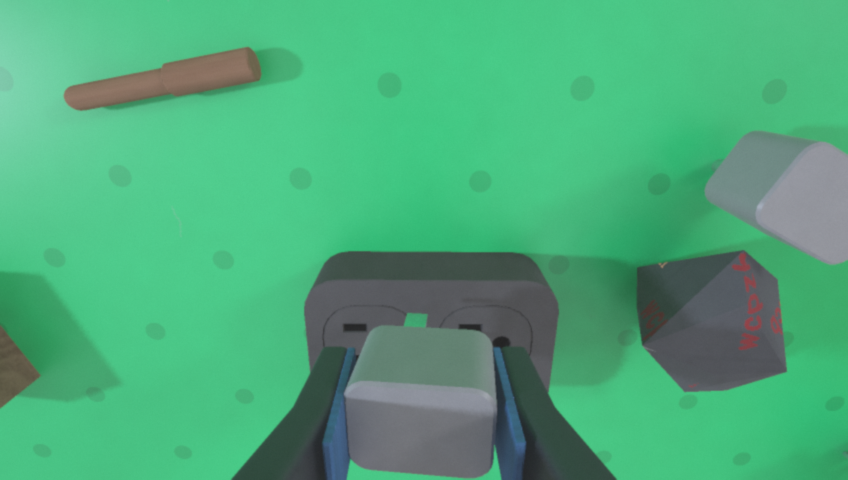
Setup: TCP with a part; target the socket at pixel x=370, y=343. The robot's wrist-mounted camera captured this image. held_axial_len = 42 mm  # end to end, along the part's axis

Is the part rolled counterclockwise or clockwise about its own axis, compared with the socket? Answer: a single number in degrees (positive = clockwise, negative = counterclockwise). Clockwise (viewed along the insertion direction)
-0.4
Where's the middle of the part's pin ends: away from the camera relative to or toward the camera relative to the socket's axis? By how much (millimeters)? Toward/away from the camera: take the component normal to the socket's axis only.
Toward, 14.0 mm
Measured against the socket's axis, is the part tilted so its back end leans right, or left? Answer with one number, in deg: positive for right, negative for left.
-6.0
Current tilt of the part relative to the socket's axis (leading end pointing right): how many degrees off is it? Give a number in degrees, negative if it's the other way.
6.0
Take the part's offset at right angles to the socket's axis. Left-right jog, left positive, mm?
20.5 mm
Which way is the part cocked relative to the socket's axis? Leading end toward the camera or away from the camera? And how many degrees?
Away, 0.6°
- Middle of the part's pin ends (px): (434, 333)
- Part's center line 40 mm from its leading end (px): (419, 426)
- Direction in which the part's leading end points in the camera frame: [0.10, -0.33, 0.94]
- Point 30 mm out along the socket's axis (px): (359, 403)
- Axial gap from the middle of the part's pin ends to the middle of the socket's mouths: 12.5 mm
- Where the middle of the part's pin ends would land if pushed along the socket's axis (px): (433, 313)
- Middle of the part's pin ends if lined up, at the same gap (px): (366, 366)
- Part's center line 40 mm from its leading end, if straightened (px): (437, 430)
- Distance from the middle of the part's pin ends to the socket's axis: 24.8 mm
